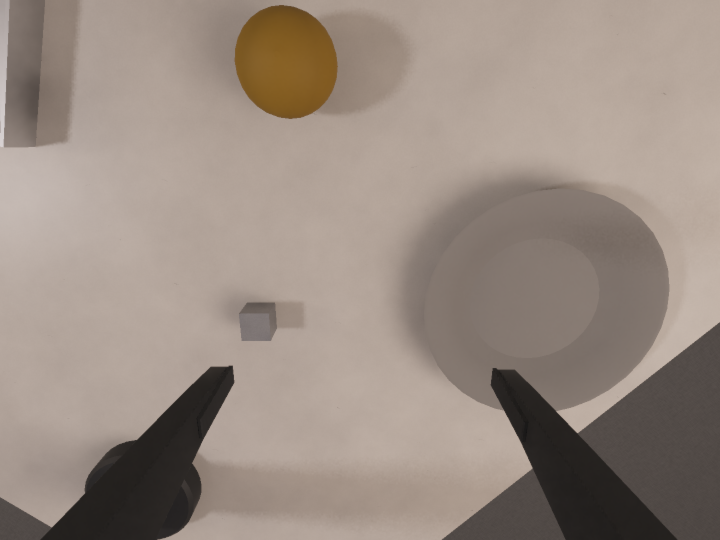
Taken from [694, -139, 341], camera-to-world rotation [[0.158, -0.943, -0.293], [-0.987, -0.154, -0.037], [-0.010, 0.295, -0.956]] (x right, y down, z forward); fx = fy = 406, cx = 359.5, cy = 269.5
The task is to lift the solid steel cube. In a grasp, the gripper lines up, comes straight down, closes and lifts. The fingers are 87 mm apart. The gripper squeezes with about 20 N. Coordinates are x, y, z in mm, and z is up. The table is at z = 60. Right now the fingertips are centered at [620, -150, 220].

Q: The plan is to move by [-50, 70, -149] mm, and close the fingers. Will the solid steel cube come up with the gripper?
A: Yes

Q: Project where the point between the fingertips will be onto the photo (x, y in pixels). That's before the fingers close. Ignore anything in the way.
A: [255, 308]

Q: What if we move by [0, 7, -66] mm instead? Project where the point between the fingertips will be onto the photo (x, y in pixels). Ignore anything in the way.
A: [348, 300]

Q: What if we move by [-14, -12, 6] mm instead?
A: [389, 427]

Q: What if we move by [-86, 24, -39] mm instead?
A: [286, 476]

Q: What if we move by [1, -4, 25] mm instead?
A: [376, 420]

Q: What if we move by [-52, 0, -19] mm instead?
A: [342, 456]

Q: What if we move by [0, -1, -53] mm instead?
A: [365, 313]

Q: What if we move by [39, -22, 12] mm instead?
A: [458, 288]

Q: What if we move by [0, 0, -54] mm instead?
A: [362, 312]
